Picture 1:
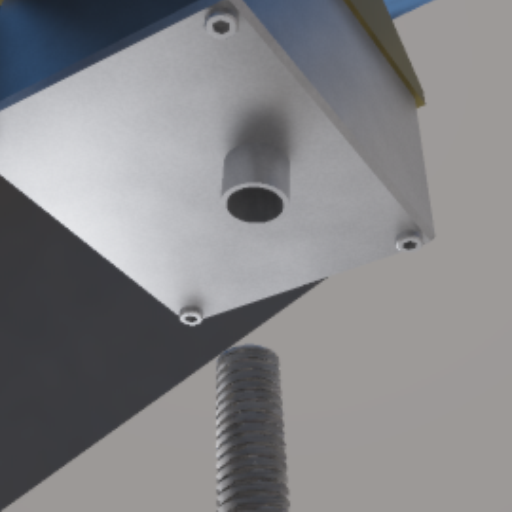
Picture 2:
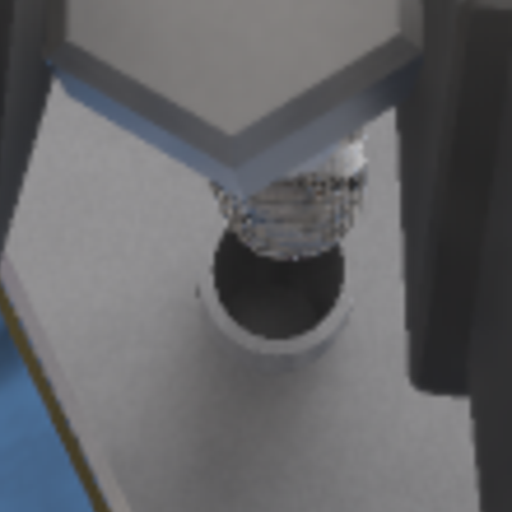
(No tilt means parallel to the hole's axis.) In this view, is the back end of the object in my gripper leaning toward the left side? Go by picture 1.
No
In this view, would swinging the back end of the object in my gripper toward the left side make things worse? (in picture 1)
No
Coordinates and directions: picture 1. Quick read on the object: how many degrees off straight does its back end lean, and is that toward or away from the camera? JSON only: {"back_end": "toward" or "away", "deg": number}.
{"back_end": "toward", "deg": 3}
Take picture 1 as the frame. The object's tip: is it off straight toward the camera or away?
Away, by 3°.
